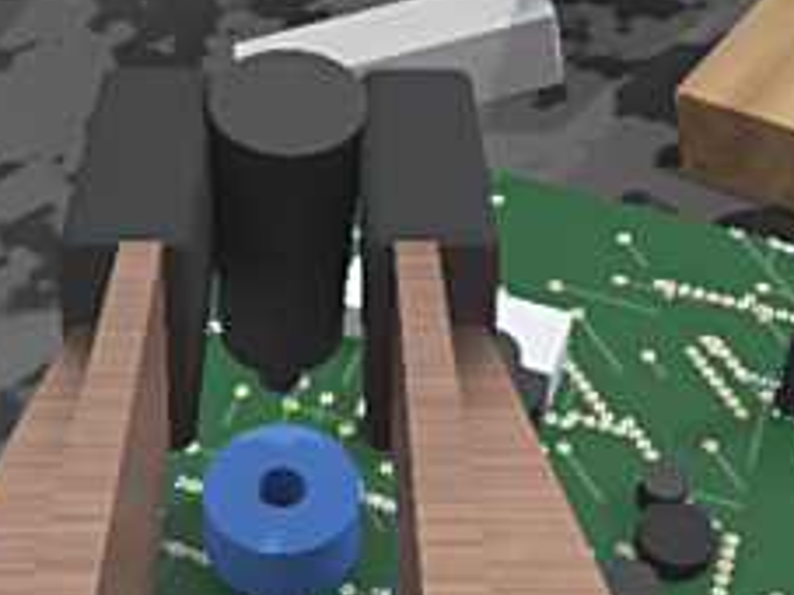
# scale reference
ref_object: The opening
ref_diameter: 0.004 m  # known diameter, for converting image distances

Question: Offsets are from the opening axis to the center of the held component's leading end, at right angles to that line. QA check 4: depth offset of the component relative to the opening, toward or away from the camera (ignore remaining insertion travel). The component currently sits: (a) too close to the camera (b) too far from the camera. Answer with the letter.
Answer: b

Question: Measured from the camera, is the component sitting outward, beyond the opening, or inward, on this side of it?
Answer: Outward

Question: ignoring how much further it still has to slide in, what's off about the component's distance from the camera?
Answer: it's too far
